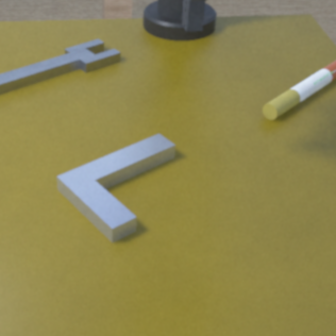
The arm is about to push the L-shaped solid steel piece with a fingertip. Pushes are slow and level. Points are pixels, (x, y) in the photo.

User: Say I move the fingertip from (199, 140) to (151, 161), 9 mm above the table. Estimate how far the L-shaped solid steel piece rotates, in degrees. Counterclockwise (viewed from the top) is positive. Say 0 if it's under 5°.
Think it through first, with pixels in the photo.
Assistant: In the photo, it goes mostly left.
The center of mass is at (113, 180).
The push's line passes through the center of mass.
Pushing left, through the center of mass, slides it with almost no turn.
Answer: 0
